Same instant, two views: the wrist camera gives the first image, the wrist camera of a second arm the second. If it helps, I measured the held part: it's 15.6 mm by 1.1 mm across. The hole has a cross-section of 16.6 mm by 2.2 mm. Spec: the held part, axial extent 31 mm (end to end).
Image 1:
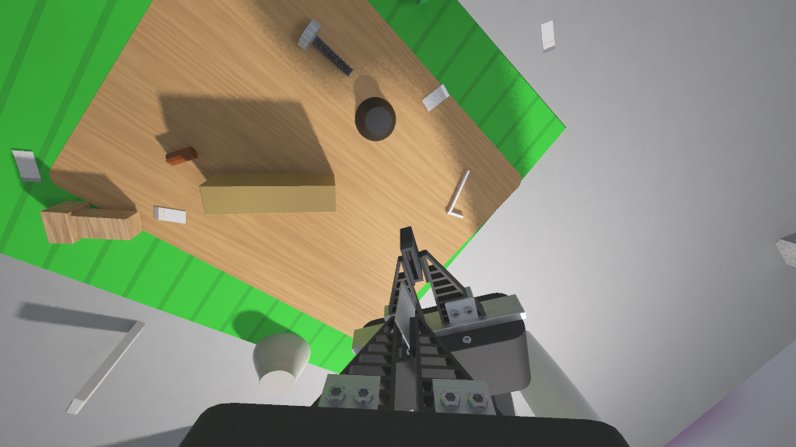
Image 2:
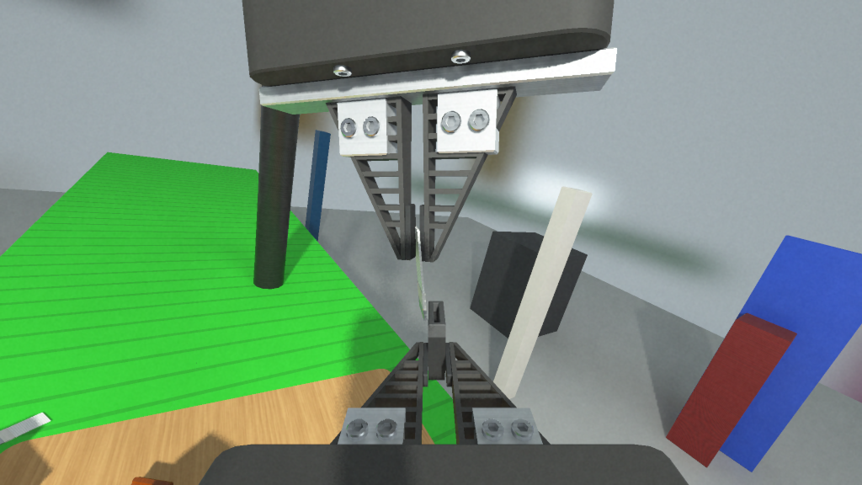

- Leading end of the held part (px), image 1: (408, 292)
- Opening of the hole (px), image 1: (412, 265)
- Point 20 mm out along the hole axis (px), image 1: (413, 289)
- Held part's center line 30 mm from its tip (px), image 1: (403, 333)
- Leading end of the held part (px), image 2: (423, 312)
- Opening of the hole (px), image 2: (436, 311)
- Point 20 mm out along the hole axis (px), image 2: (436, 263)
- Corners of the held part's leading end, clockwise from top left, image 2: (419, 305), (422, 305), (427, 321), (424, 321)
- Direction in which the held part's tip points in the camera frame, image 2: [0.08, 0.98, 0.19]
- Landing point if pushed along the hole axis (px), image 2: (423, 325)
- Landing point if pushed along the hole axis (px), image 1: (408, 286)

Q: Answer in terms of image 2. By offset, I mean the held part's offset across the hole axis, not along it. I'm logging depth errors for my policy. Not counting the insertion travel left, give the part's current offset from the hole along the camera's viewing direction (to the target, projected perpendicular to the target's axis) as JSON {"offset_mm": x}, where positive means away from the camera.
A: {"offset_mm": -11}

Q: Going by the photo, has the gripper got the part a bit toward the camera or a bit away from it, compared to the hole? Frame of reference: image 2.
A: A bit toward the camera, 11 mm.

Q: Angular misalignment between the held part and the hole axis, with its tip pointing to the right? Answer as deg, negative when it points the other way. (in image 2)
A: 4.4

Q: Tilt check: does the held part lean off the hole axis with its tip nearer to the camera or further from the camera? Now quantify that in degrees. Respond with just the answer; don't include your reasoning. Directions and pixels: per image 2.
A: Nearer, 4.6°

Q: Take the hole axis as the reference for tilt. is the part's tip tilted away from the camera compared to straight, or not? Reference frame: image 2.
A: no

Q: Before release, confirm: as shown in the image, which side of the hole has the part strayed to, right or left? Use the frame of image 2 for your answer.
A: Left

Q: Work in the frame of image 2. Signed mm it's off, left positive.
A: 5 mm

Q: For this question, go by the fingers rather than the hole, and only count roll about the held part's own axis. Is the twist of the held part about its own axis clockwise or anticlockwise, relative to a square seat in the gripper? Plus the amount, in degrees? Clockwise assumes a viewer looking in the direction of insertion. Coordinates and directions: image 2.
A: Anticlockwise, 25.6°

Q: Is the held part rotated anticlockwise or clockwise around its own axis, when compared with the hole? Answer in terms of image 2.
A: Anticlockwise

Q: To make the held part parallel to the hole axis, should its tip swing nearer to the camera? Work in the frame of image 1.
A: Yes

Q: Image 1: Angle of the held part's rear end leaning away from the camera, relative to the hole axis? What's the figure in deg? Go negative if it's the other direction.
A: -3.6
